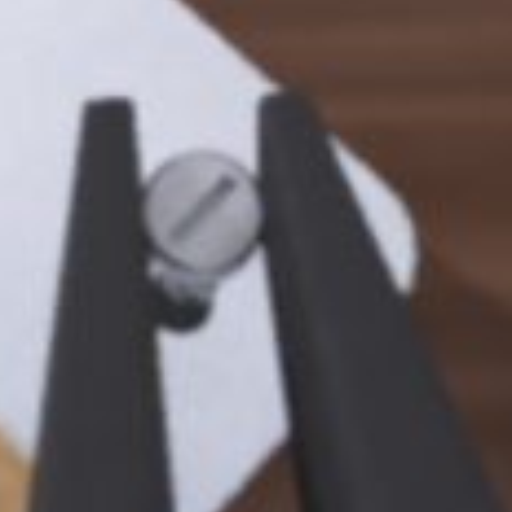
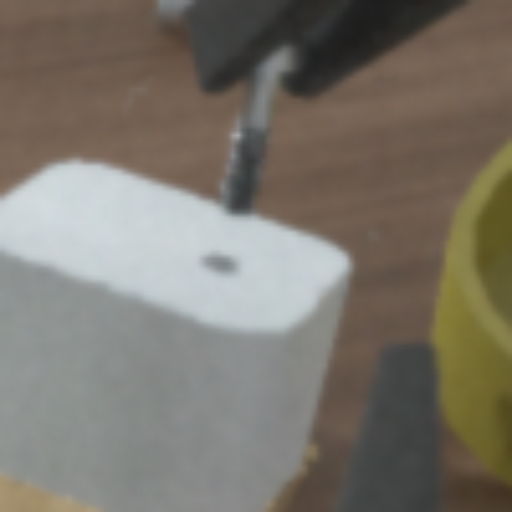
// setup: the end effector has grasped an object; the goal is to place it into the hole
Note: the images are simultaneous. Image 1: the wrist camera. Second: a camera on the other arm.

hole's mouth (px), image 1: (180, 298)
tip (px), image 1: (190, 276)
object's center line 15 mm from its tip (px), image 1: (199, 229)
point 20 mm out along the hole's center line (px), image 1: (193, 264)
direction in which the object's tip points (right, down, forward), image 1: [0.01, 0.41, 0.91]
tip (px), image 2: (236, 211)
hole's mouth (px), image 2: (223, 264)
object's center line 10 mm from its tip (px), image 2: (254, 122)
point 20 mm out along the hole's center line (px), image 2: (265, 91)
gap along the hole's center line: 5.8 mm
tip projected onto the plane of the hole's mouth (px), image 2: (224, 260)
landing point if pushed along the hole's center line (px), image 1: (187, 285)
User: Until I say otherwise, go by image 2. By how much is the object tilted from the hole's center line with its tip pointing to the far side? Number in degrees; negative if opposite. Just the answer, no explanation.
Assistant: -4
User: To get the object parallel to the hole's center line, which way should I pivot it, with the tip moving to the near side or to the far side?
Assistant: far side
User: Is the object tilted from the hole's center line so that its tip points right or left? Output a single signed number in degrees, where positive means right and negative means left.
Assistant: 2
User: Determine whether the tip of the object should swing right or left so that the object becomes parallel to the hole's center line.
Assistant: left
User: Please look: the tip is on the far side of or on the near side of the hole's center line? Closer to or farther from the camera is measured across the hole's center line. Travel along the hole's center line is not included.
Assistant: far side
